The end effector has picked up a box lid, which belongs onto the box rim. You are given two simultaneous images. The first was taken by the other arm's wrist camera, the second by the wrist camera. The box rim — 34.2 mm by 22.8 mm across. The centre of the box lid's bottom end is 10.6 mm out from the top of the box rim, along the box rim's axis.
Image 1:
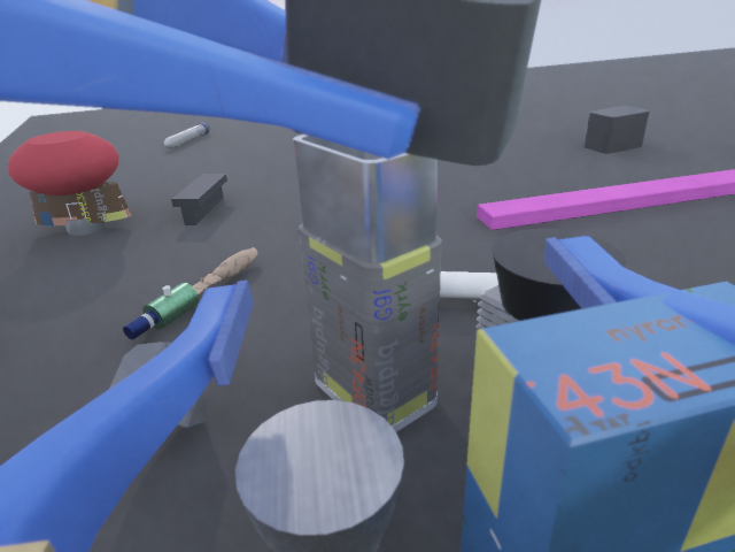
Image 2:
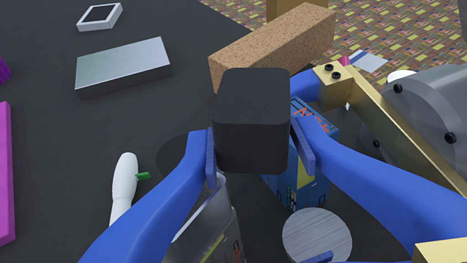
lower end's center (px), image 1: (404, 128)
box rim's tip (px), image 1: (363, 141)
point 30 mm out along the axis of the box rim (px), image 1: (357, 5)
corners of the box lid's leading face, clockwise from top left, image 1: (278, 130), (340, 98), (517, 126), (493, 170)
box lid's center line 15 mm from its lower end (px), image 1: (412, 38)
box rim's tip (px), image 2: (179, 196)
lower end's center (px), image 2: (254, 140)
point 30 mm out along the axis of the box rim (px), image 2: (158, 143)
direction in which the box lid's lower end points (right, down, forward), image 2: [0.06, 0.78, 0.62]
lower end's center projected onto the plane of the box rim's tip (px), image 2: (256, 157)
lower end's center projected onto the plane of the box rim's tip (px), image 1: (404, 184)
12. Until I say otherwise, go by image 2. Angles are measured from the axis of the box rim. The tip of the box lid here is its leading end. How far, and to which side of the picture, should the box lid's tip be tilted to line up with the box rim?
3.9° to the right
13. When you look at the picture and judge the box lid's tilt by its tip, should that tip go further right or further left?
The tip should go further right.
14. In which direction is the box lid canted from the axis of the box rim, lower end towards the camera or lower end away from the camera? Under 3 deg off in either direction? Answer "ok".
towards
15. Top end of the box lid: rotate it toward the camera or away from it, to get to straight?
Toward
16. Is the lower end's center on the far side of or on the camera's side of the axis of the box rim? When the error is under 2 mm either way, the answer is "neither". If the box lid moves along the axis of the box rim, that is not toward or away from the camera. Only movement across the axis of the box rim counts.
far side
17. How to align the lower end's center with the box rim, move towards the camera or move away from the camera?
towards
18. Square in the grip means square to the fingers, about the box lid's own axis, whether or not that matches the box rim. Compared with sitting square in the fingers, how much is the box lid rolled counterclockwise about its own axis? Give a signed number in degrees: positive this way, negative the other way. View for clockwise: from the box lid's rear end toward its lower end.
-11.4
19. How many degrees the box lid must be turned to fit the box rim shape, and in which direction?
29.9° clockwise
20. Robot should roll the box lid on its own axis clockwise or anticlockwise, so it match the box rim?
clockwise
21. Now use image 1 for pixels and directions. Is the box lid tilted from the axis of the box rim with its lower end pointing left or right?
left
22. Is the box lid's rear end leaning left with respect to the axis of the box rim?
no
